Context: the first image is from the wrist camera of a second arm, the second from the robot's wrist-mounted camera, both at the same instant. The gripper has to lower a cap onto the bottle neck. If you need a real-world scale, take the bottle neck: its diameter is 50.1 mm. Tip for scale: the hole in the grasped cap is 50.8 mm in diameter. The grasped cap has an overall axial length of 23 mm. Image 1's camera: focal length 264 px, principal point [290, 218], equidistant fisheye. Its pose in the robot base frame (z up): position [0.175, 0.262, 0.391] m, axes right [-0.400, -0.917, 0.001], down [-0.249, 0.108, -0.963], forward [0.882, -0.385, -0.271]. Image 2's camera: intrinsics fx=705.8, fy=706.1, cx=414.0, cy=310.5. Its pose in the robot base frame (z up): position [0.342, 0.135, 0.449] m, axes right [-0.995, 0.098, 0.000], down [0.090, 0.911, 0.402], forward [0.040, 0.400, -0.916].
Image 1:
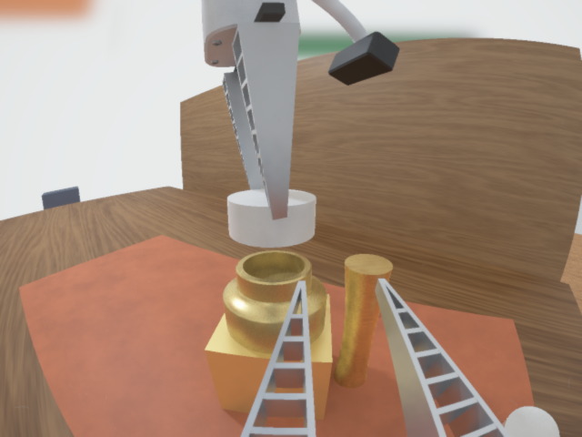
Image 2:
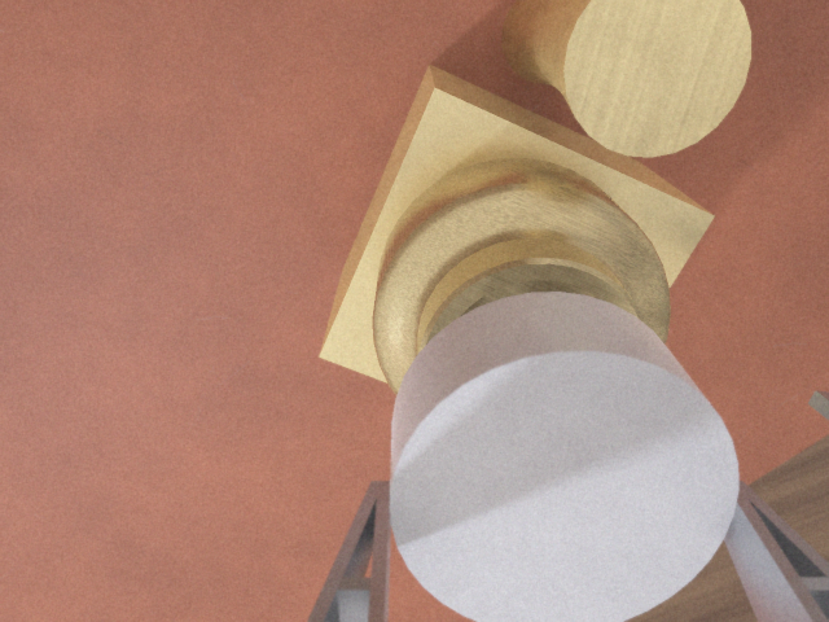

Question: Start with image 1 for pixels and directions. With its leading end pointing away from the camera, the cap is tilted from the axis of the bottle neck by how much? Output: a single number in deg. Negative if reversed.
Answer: +1
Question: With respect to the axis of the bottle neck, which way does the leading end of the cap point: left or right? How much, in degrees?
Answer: Left, 1°
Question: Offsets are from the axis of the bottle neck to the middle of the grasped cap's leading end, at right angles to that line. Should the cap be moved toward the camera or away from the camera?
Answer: toward the camera
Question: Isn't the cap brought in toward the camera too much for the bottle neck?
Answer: No
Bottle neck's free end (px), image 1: [273, 264]
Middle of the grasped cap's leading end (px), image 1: [271, 231]
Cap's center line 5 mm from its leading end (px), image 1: [271, 224]
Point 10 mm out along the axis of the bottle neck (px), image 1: [273, 250]
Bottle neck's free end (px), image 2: [534, 369]
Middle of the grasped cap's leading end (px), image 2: [538, 426]
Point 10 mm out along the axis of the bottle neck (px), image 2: [542, 393]
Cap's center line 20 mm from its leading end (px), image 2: [559, 495]
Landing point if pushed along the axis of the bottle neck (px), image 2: [521, 370]
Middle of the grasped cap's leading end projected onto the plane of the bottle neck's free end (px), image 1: [272, 262]
